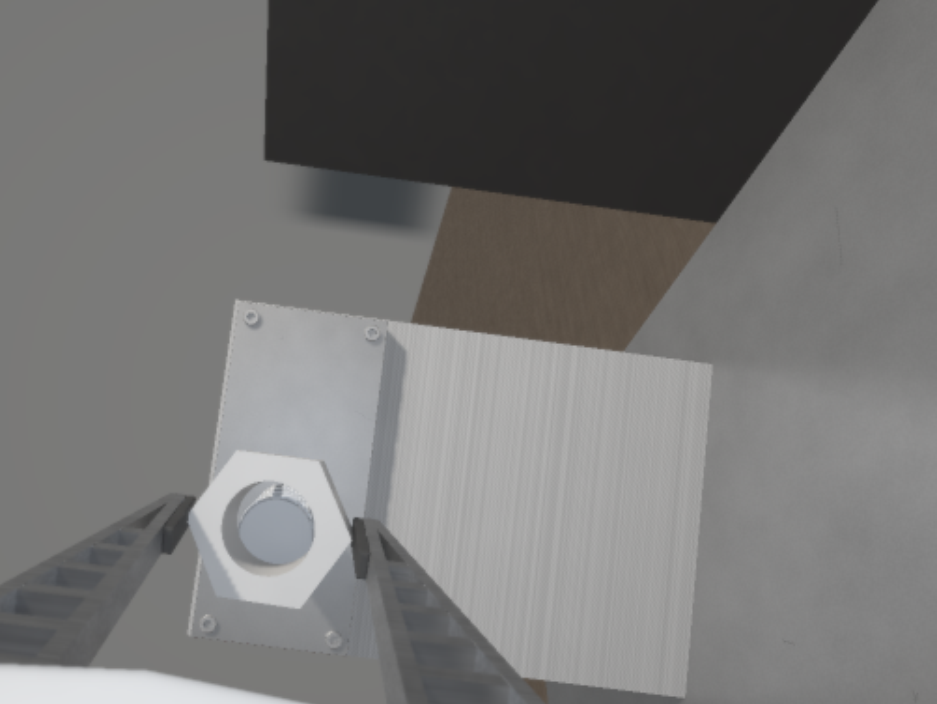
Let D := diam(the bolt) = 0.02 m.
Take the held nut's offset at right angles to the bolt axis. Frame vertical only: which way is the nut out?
Toward the top
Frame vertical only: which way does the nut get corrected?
Toward the bottom
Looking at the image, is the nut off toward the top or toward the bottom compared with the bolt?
It's off toward the top of the image.
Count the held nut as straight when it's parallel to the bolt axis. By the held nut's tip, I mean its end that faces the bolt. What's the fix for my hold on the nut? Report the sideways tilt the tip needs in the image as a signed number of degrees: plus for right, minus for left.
-6°
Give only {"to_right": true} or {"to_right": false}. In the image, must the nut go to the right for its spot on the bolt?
{"to_right": false}
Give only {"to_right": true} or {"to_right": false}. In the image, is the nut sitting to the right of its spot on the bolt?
{"to_right": true}
